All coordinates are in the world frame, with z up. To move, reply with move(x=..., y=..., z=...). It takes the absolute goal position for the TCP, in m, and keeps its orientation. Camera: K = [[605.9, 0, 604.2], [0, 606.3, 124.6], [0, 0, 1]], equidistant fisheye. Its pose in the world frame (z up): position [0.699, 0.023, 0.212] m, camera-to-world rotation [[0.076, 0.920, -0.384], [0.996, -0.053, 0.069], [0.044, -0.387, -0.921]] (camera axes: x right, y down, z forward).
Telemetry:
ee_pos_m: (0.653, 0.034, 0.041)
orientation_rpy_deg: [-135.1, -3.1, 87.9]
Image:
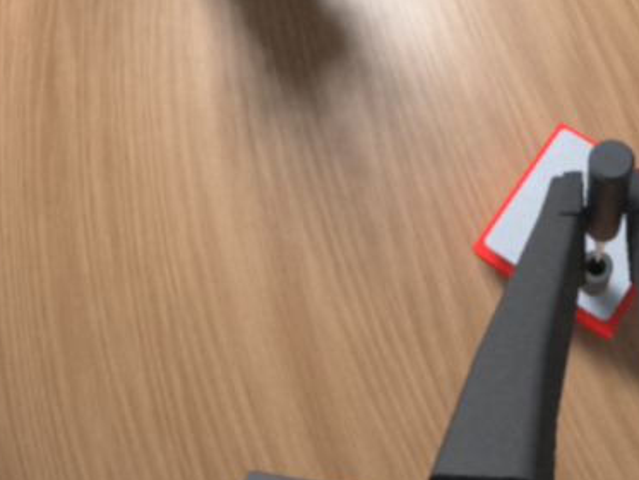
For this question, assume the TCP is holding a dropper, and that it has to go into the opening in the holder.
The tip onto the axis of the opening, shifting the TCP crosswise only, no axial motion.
move(x=0.652, y=0.034, z=0.041)
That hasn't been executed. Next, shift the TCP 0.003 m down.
move(x=0.653, y=0.034, z=0.038)
